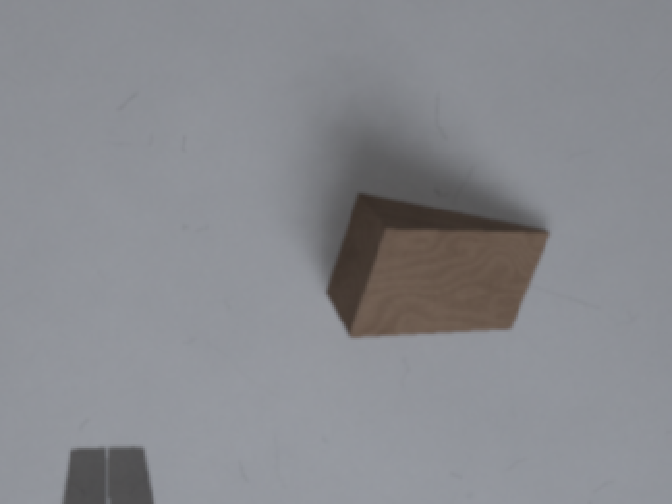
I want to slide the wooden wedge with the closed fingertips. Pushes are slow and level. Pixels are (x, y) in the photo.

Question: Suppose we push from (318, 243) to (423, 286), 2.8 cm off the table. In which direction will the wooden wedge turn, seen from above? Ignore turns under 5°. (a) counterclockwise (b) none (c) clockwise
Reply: b

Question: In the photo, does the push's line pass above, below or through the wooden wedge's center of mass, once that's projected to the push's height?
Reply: Through it
